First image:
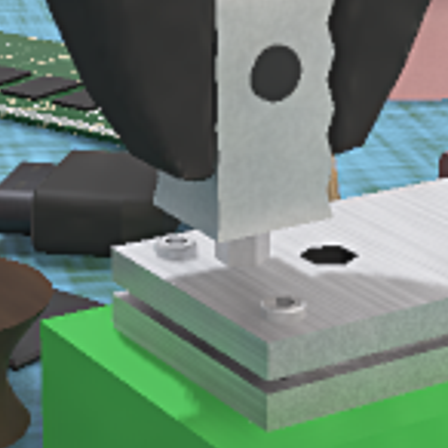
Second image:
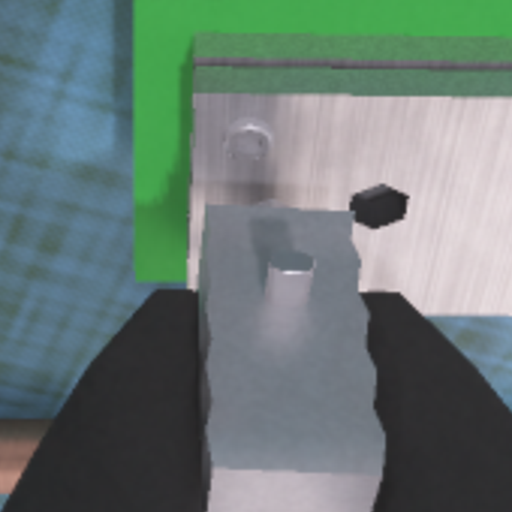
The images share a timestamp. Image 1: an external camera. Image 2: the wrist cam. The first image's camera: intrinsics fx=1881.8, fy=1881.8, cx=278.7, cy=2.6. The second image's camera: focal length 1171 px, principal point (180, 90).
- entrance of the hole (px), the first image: (328, 255)
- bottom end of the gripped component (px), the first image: (242, 258)
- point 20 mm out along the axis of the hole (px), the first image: (331, 89)
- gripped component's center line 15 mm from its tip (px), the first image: (241, 130)
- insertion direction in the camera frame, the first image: [-0.01, 0.98, 0.22]
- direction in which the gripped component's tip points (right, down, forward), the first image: [0.00, 0.97, 0.23]
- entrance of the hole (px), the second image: (378, 207)
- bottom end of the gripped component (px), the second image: (269, 217)
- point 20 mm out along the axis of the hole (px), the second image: (406, 360)
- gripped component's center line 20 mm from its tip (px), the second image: (279, 375)
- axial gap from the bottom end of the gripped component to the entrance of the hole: 0.19 cm
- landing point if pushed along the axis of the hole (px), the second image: (268, 204)
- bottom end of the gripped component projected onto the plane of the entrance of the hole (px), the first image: (242, 274)

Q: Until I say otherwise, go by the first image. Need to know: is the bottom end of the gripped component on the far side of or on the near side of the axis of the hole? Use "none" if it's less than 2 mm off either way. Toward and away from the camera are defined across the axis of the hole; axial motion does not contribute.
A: near side

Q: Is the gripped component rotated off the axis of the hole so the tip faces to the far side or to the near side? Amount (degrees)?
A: far side, 1 deg

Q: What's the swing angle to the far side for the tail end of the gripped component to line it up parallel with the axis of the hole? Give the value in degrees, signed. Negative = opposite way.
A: 1

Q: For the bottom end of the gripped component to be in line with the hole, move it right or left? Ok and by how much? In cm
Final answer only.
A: right, 0.99 cm

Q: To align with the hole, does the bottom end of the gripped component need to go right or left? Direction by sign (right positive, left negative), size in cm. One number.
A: 0.99

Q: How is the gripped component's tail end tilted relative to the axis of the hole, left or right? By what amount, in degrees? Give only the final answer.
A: left, 1 deg

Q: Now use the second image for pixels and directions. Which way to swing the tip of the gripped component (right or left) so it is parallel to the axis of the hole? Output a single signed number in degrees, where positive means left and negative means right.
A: 1

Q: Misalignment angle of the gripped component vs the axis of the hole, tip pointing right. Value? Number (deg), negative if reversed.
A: 1
